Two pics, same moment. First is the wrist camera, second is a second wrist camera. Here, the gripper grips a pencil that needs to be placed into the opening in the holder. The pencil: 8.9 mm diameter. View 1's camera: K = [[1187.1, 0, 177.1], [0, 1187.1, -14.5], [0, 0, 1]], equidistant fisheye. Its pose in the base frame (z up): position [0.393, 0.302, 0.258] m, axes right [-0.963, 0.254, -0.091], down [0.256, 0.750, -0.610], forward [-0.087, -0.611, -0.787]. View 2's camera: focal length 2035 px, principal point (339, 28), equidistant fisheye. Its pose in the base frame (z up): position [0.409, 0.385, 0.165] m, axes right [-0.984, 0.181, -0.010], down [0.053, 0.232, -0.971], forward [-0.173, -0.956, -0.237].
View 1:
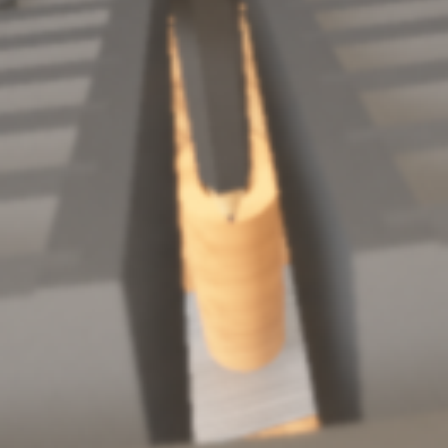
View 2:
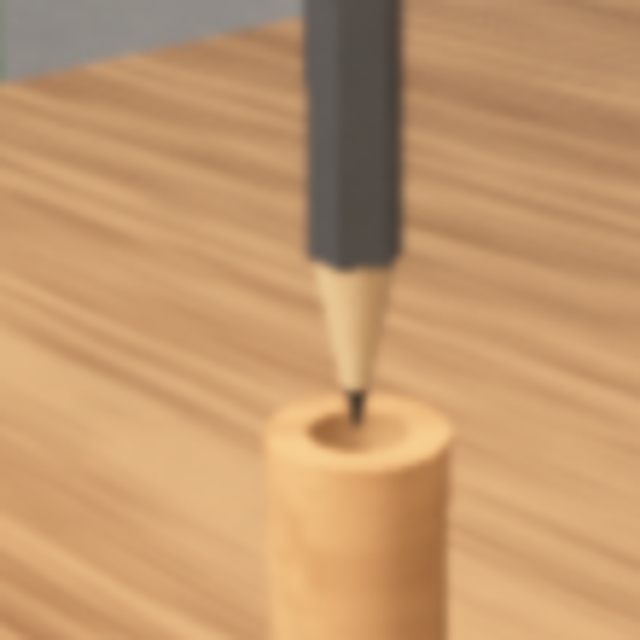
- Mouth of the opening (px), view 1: (227, 175)
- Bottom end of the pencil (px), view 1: (231, 220)
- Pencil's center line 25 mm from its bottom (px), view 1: (222, 143)
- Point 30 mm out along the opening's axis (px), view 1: (215, 79)
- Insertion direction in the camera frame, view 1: [0.09, 0.61, 0.79]
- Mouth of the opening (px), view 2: (357, 431)
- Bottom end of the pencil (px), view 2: (356, 425)
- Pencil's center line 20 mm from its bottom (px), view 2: (355, 221)
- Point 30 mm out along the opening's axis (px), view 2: (355, 141)
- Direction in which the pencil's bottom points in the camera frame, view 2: [0.01, 0.97, 0.24]
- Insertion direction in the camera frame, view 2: [0.01, 0.97, 0.24]
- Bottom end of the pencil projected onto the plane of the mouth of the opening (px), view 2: (357, 484)
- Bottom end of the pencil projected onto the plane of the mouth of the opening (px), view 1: (233, 236)

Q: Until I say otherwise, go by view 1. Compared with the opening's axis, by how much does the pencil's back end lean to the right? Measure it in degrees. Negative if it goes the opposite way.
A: 0.0

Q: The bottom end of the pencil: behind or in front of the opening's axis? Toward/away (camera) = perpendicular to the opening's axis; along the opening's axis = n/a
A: In front
